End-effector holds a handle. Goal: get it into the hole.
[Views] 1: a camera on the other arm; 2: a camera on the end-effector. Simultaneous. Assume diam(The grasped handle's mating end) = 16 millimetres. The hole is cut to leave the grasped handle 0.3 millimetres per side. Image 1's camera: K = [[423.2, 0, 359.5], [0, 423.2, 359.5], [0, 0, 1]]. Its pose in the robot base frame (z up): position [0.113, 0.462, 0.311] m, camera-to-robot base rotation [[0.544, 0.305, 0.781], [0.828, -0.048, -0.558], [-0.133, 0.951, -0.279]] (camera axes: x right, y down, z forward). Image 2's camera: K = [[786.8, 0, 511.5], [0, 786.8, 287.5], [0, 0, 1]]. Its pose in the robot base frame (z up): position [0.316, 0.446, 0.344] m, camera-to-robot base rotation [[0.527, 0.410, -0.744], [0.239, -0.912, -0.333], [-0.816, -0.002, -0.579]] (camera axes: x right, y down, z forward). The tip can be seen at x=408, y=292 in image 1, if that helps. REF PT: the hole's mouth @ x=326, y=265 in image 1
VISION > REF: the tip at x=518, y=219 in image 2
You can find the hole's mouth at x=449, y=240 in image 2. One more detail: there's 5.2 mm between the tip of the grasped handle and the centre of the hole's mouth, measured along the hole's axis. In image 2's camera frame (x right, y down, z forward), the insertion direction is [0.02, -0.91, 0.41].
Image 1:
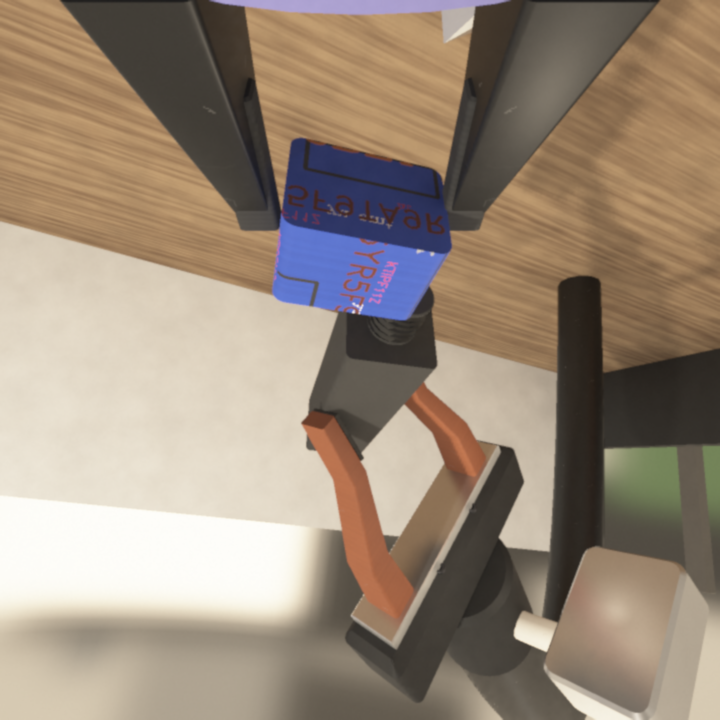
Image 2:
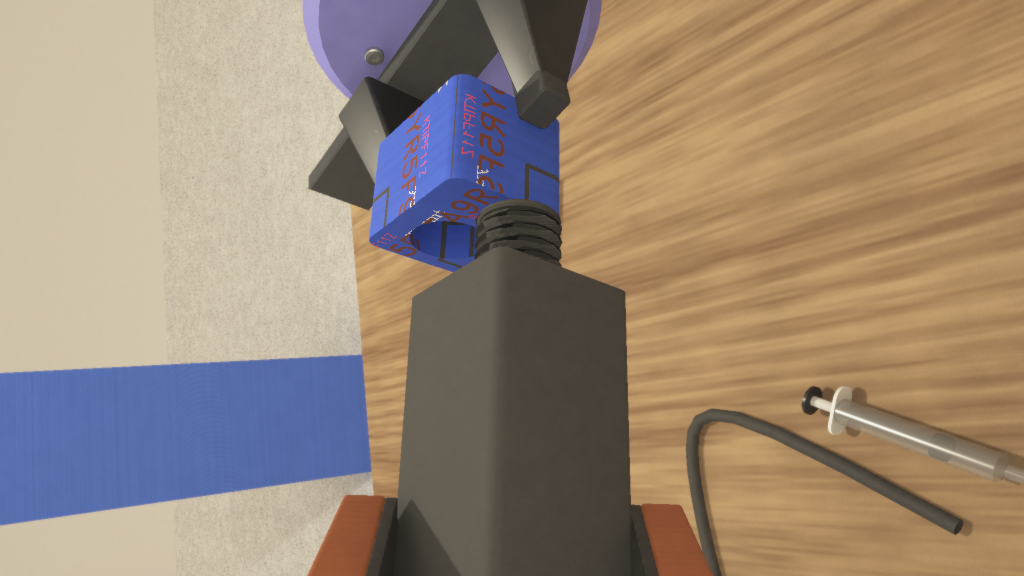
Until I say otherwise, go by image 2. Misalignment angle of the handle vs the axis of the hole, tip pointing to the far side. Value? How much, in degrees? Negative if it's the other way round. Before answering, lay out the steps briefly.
Tip at x=518, y=219
50 mm back along its center line: x=512, y=497
If it were straight, that would be at x=512, y=497
The difference has a component of 0.2 px to the near side
At about 1.14 px/mm, that's 0.2 / 1.14 = 0.2 mm
Its tail end leans asin(0.2 / 50) = 0° that way
Answer: 0
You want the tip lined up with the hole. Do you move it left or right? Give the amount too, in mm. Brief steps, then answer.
Tip at x=518, y=219, hole at x=449, y=240
Gap along the axis ≈ 5.2 mm
Pushed straight in, it lands at x=519, y=195
Its miss has a component of 67.8 px right
Scale that way ≈ 5.08 px/mm
Offset = 67.8 / 5.08 = 13.3 mm
Answer: Left, 13.3 mm
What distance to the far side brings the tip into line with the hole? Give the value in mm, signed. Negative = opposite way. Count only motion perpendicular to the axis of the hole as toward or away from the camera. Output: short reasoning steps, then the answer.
Image 2: tip at x=518, y=219, hole at x=449, y=240
Image 1: tip at x=408, y=292, hole at x=326, y=265
Let g be the gap along the axis, d the offset away from image 2's camera, and s the offset to the right in image 2
s ≈ 13.3 mm
In image 2 it looks -4.8 mm out along the axis: 0.89 g + 0.46 d - 0.02 s = -4.8
In image 1 it looks 23.3 mm across the axis (right is positive): -0.91 d + 0.42 s = 23.3
Solving: g = 5.0 mm, d = -19.5 mm
Answer: 19.5
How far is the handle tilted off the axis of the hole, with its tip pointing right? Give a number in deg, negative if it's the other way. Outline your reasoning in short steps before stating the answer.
Tip at x=518, y=219
50 mm back along its center line: x=512, y=497
If it were straight, that would be at x=512, y=497
The difference has a component of 0.9 px left
At about 6.37 px/mm, that's 0.9 / 6.37 = 0.1 mm
Its tail end leans asin(0.1 / 50) = 0° that way
Answer: 0
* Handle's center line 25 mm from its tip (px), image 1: x=382, y=340
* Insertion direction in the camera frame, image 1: [0.25, -0.48, -0.84]
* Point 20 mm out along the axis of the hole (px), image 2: x=443, y=330
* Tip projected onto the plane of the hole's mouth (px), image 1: x=415, y=280
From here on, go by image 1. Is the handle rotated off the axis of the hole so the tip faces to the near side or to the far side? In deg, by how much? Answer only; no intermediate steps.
0°
